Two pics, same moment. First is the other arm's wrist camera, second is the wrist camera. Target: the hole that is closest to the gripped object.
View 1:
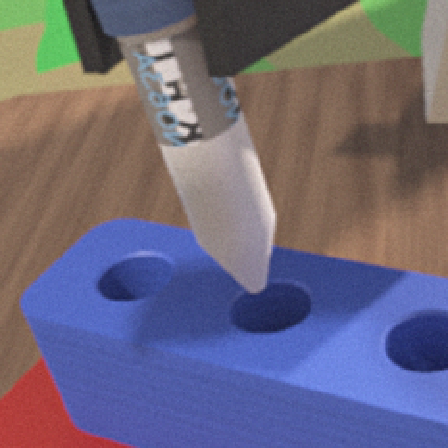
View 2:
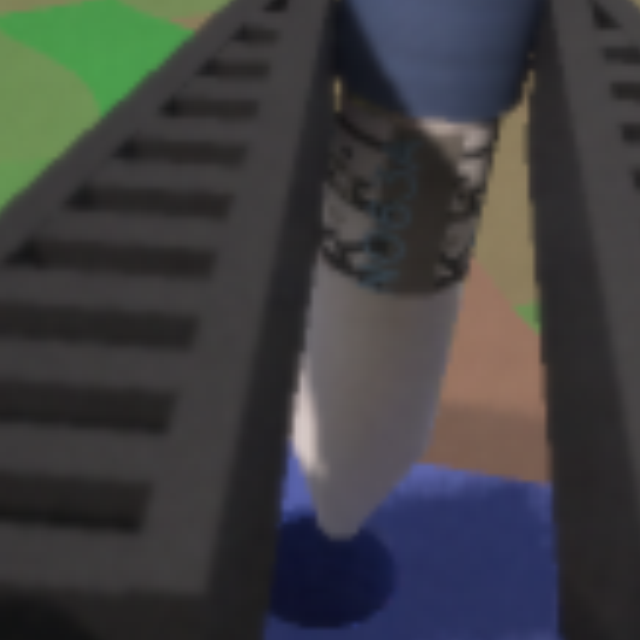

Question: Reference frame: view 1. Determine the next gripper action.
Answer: Swing the gripped object's back end 6.5 degrees right and 2.7 degrees closer to the camera, pivoting on its lower end. Shift the gripped object 0.16 cm right. Then guide it straight in.
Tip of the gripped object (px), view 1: (256, 286)
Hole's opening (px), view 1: (270, 305)
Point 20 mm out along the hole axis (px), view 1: (250, 206)
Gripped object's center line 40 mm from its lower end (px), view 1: (176, 60)
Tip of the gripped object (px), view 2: (338, 525)
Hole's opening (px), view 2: (320, 564)
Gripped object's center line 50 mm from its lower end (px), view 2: (432, 43)
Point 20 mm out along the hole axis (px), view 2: (325, 392)
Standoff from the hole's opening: 0.43 cm
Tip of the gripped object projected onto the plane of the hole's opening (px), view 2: (337, 561)
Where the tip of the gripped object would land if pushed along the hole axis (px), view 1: (261, 306)
